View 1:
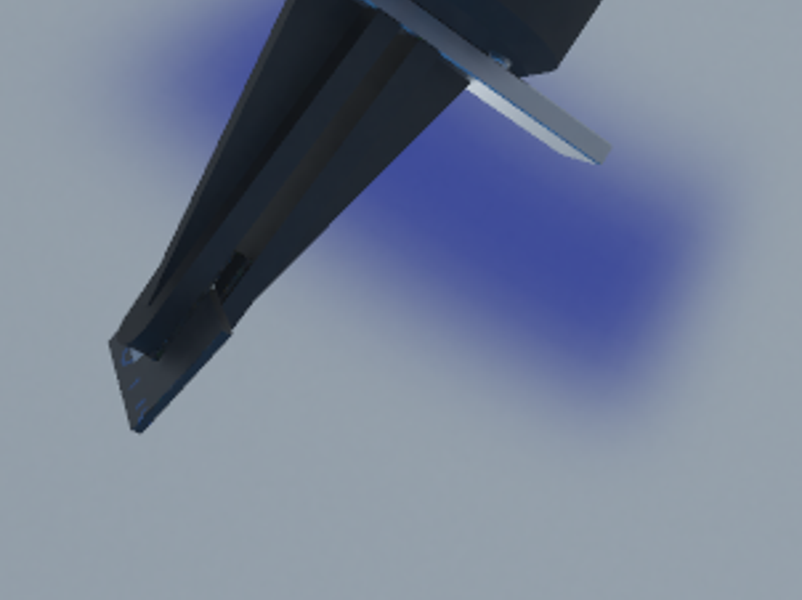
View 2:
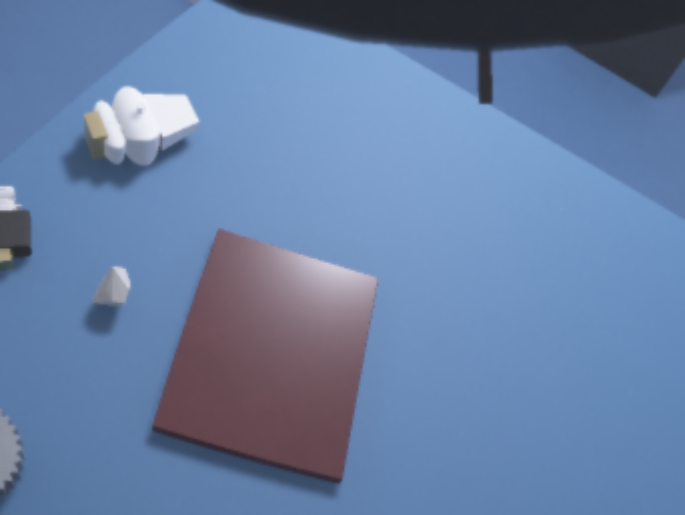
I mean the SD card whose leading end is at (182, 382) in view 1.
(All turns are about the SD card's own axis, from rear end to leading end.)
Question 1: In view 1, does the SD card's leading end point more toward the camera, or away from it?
toward
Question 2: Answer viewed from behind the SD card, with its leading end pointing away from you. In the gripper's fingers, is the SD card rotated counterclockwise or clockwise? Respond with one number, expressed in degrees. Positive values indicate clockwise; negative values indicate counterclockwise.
0
